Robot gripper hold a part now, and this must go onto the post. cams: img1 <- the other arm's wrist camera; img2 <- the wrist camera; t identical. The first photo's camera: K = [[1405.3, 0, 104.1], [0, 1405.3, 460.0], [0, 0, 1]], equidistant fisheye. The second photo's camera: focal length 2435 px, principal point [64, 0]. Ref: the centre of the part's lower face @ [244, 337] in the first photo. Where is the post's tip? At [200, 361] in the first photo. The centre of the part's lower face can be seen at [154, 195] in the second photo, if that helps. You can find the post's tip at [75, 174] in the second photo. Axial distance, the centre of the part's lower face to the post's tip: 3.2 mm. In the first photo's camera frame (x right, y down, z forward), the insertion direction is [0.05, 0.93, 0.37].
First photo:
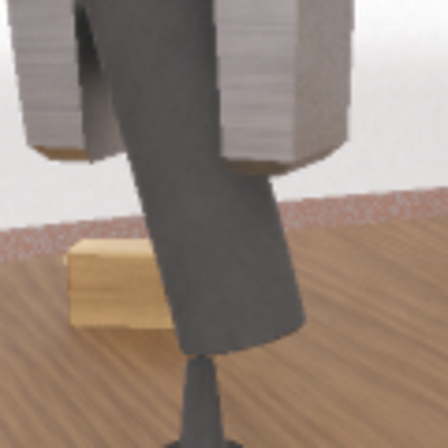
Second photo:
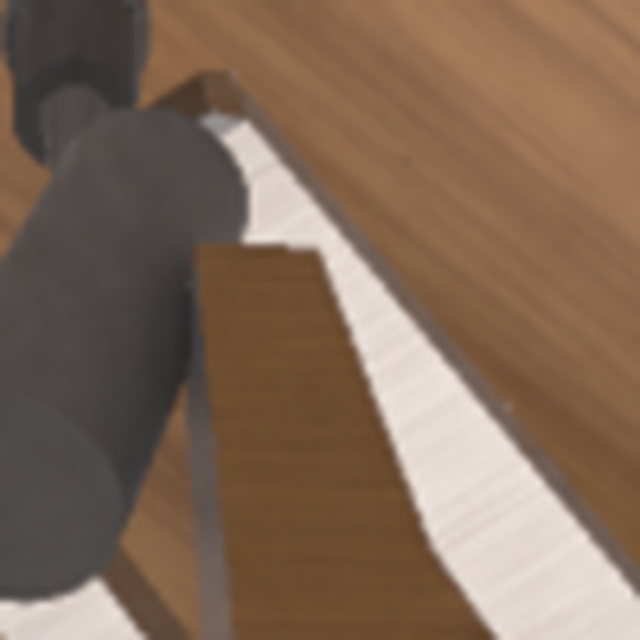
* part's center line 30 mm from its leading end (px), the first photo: [162, 34]
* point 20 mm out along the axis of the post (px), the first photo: [193, 161]
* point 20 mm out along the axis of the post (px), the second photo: [74, 317]
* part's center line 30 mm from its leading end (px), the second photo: [31, 442]
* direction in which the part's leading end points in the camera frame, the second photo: [0.25, -0.36, 0.90]
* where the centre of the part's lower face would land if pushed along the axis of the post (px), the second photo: [152, 175]
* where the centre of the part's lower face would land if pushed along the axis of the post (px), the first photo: [244, 368]
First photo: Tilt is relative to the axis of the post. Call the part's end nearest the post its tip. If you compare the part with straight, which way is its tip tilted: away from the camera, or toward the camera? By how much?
Toward the camera, 6 degrees
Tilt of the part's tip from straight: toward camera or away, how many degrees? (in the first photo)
Toward, 6°
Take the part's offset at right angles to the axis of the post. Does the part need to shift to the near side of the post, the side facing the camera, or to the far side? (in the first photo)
far
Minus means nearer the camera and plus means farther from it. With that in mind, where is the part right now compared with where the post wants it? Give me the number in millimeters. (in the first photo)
-2.6 mm
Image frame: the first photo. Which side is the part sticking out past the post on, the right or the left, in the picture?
right
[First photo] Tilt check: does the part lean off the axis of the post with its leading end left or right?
right
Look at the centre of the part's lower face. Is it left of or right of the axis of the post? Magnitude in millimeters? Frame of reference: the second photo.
right, 5.0 mm
